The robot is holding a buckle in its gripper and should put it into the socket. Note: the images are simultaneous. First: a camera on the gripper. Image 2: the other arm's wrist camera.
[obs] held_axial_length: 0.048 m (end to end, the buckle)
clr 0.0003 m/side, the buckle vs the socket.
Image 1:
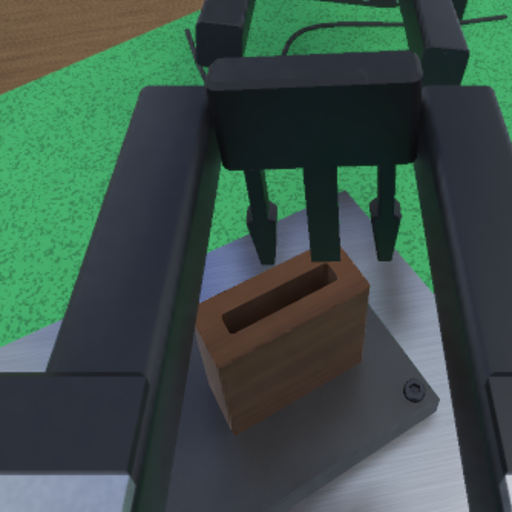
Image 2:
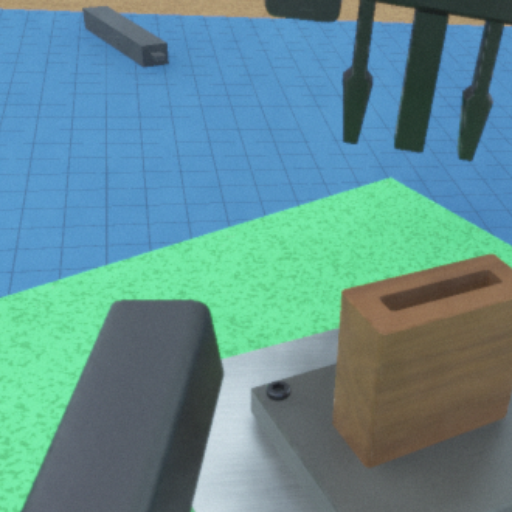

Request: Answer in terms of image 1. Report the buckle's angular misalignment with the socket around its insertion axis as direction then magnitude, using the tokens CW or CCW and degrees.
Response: CW 30.9
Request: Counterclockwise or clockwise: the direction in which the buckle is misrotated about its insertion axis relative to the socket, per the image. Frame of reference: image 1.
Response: clockwise
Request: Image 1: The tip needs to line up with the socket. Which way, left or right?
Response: left
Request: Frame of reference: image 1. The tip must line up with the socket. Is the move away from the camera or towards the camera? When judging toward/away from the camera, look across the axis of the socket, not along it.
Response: away
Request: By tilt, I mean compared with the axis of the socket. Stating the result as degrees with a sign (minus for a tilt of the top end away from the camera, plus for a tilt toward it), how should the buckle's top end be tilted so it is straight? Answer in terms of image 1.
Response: +2.0°
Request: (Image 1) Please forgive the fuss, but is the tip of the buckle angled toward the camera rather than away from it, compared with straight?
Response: Yes
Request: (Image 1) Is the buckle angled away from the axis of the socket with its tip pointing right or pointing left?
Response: right
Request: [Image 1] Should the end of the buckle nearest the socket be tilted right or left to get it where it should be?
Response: left
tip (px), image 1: (326, 252)
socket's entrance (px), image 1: (281, 296)
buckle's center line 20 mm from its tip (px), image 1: (321, 187)
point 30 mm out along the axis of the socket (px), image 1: (275, 222)
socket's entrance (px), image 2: (442, 289)
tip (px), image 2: (408, 146)
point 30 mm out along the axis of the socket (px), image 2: (463, 167)
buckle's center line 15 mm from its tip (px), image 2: (420, 76)
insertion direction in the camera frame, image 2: [-0.11, 0.77, 0.63]
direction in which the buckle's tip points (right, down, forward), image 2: [-0.16, 0.75, 0.64]
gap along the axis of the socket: 30.0 mm
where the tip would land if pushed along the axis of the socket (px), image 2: (394, 267)
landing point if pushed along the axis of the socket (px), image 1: (324, 325)
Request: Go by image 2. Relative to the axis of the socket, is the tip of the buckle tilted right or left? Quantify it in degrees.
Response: 3.2° left
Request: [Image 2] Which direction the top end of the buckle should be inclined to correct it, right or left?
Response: It should be inclined to the left.
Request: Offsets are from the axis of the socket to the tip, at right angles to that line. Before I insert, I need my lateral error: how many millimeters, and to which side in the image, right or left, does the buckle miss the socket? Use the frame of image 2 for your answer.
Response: 12.1 mm, left
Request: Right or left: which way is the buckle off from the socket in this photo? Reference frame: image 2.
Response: It's off to the left.
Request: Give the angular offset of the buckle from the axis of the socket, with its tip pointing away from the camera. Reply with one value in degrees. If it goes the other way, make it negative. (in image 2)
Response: 1.5
